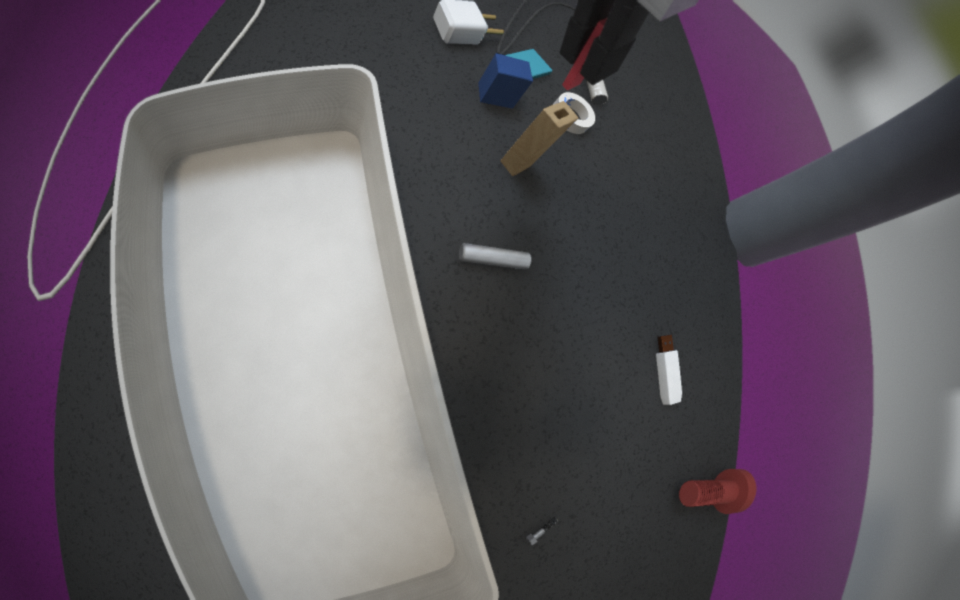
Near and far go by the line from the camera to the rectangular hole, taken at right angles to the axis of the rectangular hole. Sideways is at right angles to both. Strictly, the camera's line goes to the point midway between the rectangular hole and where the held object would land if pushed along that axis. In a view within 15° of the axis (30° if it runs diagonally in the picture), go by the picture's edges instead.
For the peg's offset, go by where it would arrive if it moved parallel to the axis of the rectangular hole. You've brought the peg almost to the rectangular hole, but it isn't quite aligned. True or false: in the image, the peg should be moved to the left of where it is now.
False
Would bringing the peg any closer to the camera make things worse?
Yes
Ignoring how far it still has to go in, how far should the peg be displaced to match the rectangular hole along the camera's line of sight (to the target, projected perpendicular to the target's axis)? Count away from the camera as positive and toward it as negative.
+13 mm
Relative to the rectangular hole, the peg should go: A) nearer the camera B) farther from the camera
B
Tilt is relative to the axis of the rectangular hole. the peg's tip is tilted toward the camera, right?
no
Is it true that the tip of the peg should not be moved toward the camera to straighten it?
No
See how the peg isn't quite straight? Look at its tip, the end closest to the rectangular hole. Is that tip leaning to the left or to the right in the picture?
Right
